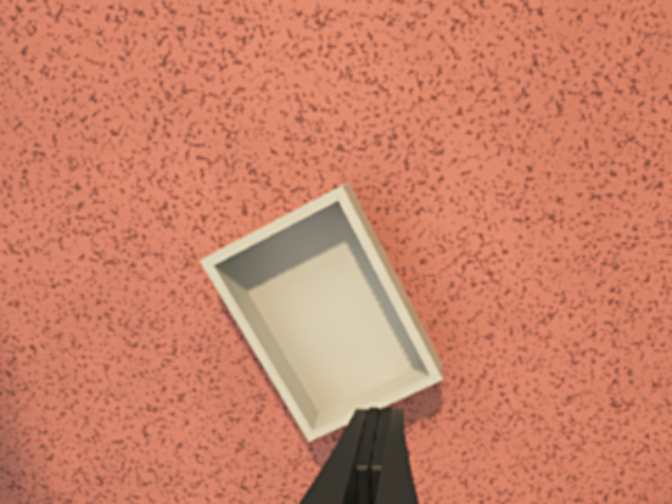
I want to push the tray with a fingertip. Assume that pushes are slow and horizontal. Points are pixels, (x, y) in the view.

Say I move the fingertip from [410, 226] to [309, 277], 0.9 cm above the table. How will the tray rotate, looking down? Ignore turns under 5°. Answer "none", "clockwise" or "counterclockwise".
counterclockwise
